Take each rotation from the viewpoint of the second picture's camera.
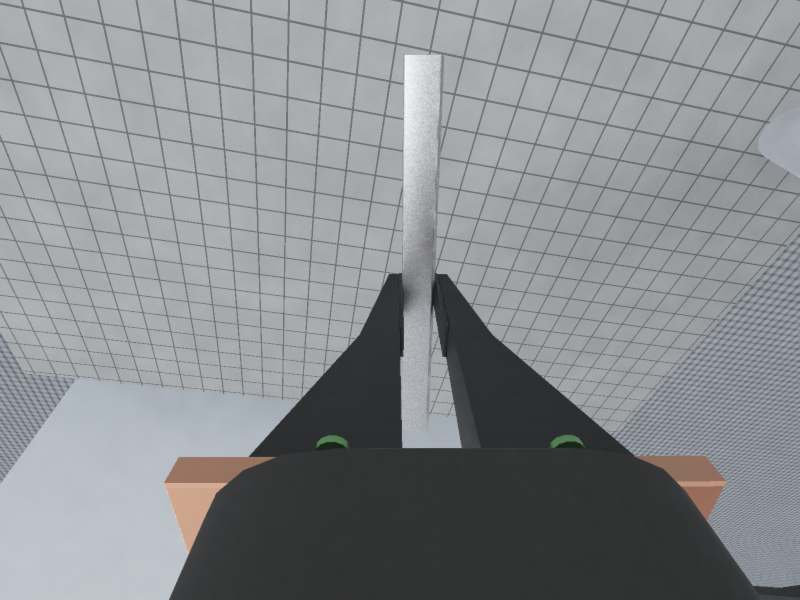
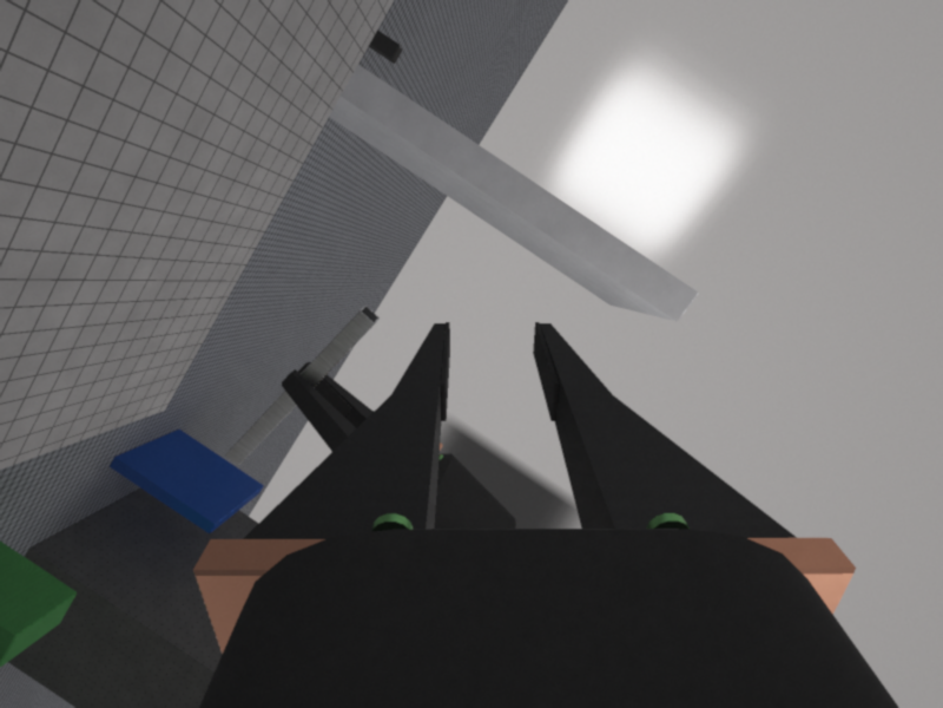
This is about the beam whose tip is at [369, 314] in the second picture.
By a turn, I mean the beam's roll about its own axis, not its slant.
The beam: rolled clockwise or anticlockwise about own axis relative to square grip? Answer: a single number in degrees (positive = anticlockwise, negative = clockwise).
9
